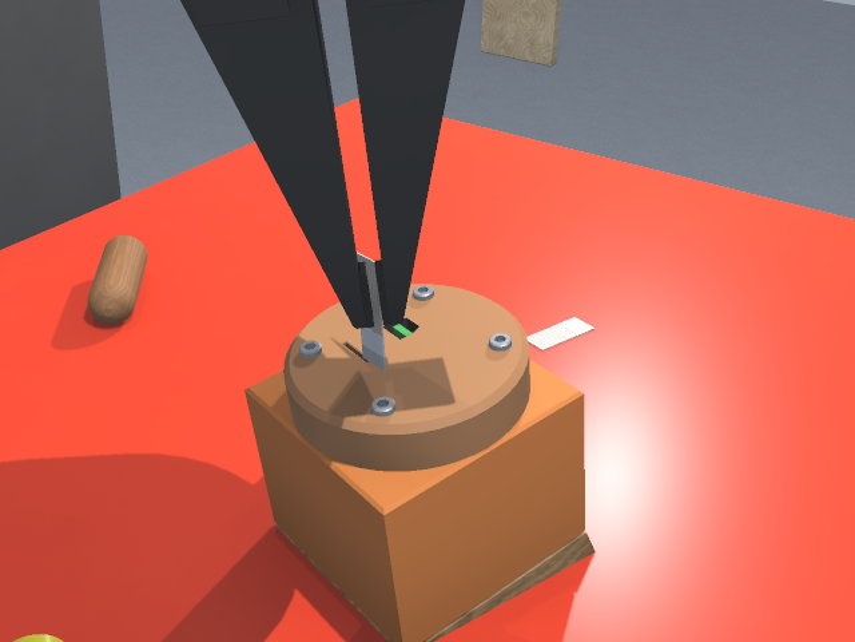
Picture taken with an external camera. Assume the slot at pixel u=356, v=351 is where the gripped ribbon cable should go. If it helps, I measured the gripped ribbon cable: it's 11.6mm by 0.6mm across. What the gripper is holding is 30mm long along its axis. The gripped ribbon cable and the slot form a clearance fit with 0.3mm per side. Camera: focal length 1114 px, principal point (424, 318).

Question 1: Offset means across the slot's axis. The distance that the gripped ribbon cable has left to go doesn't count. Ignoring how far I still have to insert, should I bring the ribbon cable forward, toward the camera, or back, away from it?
I should bring it back.

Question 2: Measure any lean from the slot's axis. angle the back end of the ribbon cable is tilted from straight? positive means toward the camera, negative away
-12°

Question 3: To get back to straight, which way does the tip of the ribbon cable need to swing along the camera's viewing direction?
Away from the camera

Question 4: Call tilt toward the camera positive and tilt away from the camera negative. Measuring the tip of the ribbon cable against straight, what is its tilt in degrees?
+12°

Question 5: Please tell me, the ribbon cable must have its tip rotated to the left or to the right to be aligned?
To the right.

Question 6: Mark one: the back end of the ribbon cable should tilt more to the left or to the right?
left

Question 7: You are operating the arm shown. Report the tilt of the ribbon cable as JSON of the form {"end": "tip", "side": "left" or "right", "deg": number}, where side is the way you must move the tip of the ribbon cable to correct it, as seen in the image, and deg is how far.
{"end": "tip", "side": "right", "deg": 3}

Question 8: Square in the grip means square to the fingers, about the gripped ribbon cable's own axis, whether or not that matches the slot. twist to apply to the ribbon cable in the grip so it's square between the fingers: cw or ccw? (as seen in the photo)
cw

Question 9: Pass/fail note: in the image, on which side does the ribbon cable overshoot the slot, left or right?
Right
